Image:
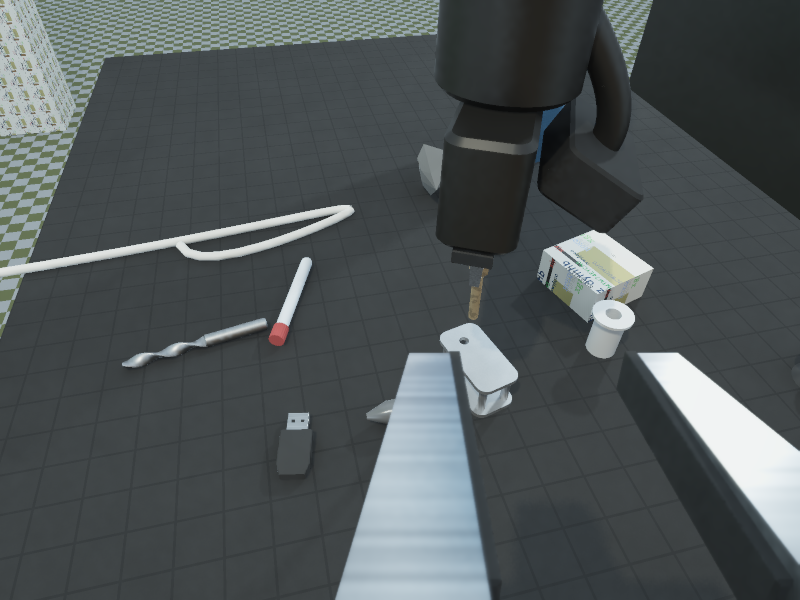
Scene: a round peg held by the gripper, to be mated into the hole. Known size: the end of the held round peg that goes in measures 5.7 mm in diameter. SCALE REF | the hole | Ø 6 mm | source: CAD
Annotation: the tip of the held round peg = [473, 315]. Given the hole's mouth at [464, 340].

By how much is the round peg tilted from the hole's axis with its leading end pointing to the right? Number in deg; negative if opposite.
1
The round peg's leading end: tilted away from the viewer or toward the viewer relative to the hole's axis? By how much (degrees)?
away, 10°
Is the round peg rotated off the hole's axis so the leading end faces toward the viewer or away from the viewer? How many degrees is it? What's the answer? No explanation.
away, 10°
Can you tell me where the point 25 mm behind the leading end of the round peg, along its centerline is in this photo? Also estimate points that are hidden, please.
[476, 289]
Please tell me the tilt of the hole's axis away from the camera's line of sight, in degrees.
43°
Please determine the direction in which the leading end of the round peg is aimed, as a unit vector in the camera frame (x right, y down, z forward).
[0.04, 0.59, 0.80]
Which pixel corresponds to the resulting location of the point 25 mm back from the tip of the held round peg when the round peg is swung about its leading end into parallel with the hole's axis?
[478, 283]
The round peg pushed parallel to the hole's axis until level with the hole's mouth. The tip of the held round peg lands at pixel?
[469, 340]
